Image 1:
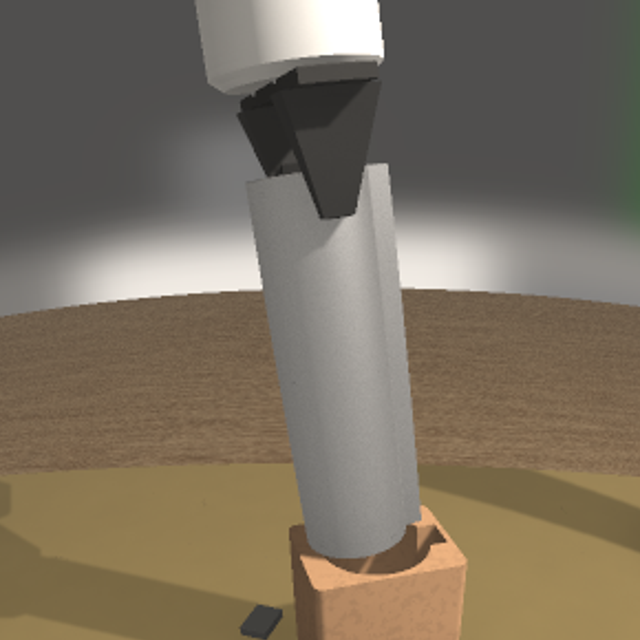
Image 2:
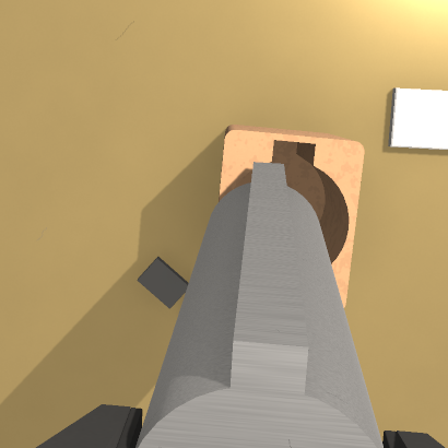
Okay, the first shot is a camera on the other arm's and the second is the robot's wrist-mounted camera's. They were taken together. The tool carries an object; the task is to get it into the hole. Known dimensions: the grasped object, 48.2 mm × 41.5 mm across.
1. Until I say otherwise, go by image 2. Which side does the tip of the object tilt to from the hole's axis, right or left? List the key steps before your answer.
Tip at (263,237)
50 mm back along its center line: (262,285)
If it were straight, that would be at (272,270)
The difference has a component of 10.1 px left
At about 3.45 px/mm, that's 10.1 / 3.45 = 2.9 mm
Its tail end leans asin(2.9 / 50) = 3° that way, so its tip points right
Answer: Right
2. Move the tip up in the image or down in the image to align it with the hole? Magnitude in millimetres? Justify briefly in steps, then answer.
Tip at (263,237), hole at (286,222)
Gap along the axis ≈ 2.4 mm
Pushed straight in, it lands at (263,235)
Its miss has a component of 13.4 px down in the image
Scale that way ≈ 2.69 px/mm
Offset = 13.4 / 2.69 = 5.0 mm
Answer: Up, 5.0 mm
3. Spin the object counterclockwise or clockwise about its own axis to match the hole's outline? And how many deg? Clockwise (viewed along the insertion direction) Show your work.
Across its tip, its midline runs from (207,233) to (320,241)
Matched to the hole, that would run from (207,230) to (320,243)
So it's rolled about 2° counterclockwise
Answer: Clockwise, 2 deg
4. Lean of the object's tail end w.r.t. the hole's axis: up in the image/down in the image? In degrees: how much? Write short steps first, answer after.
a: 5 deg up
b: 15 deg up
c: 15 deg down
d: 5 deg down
Tip at (263,237)
50 mm back along its center line: (262,285)
If it were straight, that would be at (272,270)
The difference has a component of 15.8 px down in the image
At about 3.37 px/mm, that's 15.8 / 3.37 = 4.7 mm
Its tail end leans asin(4.7 / 50) = 5° that way, so its tip points up in the image
Answer: d
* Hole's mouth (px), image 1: (375,543)
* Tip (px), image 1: (356,531)
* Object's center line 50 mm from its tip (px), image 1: (341,421)
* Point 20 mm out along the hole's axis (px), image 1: (375,501)
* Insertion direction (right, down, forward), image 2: [0.02, -0.12, 0.99]
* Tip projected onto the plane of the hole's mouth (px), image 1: (356,536)
